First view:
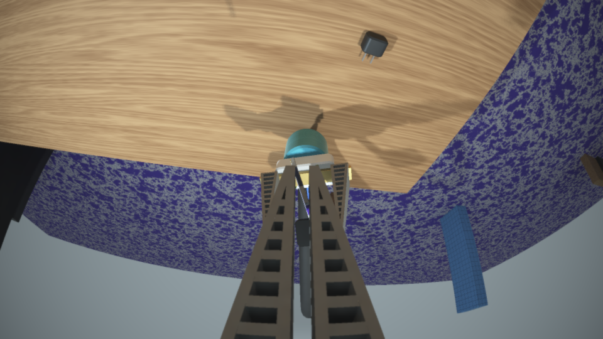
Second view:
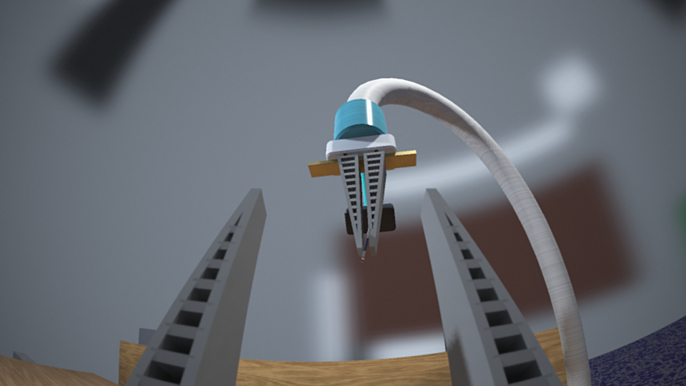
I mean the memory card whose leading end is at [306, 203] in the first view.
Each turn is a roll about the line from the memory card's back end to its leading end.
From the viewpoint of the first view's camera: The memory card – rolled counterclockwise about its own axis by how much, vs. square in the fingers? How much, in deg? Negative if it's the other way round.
17
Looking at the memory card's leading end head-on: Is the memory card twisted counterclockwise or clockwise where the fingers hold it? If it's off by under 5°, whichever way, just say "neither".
Clockwise
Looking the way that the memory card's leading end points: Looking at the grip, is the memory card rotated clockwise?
No
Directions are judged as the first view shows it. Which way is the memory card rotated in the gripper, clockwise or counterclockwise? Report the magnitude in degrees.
Counterclockwise, 17°
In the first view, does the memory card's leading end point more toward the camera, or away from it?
Away
